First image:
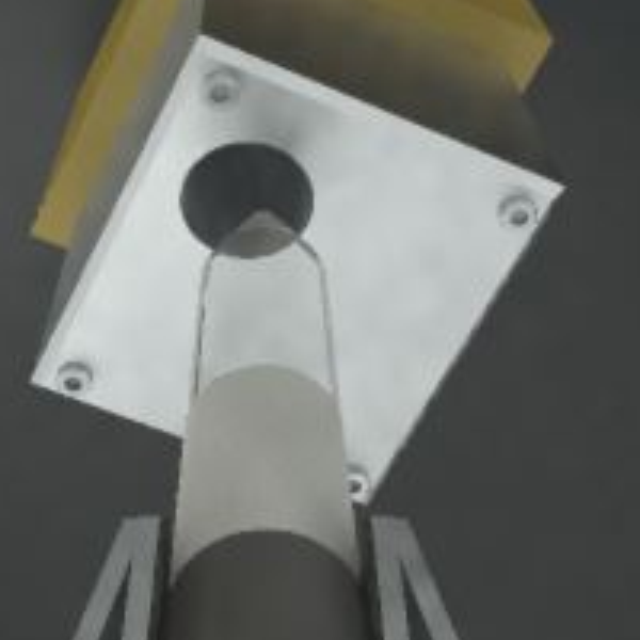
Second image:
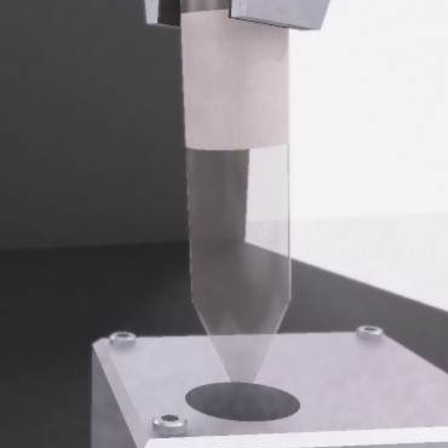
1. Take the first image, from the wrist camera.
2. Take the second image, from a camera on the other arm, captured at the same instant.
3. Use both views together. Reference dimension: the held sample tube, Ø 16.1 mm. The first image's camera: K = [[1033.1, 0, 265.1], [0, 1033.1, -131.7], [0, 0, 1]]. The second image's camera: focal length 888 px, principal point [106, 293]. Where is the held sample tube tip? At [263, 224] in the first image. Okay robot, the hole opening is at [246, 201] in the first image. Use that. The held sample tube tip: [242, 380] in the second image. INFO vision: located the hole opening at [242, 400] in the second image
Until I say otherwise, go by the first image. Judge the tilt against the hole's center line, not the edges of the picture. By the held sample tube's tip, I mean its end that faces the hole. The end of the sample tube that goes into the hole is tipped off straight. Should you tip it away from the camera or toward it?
toward

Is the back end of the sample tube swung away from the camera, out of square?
No

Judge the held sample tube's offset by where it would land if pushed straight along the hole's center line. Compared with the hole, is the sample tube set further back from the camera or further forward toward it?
Further back

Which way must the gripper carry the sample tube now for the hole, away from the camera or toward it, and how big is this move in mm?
Toward the camera, 2.0 mm.

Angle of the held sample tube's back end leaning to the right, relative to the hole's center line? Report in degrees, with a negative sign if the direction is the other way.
0

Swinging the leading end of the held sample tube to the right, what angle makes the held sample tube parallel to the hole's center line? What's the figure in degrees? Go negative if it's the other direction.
0

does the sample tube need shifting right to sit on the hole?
no

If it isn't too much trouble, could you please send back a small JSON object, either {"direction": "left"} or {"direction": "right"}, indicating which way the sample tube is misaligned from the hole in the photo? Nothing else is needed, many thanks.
{"direction": "right"}
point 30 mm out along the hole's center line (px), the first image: [242, 358]
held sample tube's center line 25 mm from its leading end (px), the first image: [263, 340]
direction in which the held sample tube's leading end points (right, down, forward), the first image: [0.00, -0.20, 0.98]
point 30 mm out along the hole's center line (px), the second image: [251, 221]
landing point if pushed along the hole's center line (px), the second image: [242, 394]
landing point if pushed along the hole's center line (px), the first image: [263, 213]

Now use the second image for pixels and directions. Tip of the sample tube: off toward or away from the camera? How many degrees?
Away, 3°
